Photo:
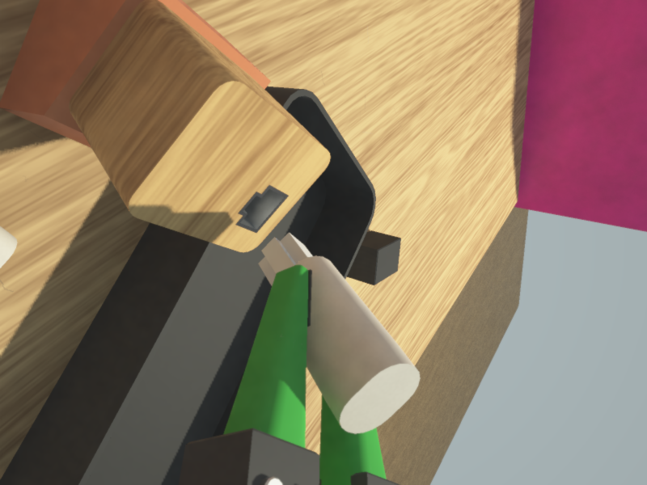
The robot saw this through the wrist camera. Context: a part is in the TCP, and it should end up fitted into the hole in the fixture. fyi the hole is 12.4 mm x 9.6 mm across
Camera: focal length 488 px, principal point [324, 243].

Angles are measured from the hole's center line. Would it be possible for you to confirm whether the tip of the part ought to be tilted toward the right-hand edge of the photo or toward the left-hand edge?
It ought to be tilted toward the left-hand edge.
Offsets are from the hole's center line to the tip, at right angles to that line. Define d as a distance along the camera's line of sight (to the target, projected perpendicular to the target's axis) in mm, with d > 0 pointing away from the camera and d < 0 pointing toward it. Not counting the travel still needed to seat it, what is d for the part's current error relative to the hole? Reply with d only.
3.5
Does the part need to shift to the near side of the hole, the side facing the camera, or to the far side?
near
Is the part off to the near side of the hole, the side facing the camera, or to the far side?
far
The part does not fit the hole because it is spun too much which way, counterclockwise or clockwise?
clockwise
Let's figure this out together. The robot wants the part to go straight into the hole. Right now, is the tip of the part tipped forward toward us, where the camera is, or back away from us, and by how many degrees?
Back away from us, 19 degrees.
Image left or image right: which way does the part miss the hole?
Image left
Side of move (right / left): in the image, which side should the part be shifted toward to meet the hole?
Right
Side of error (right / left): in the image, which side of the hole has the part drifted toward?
Left
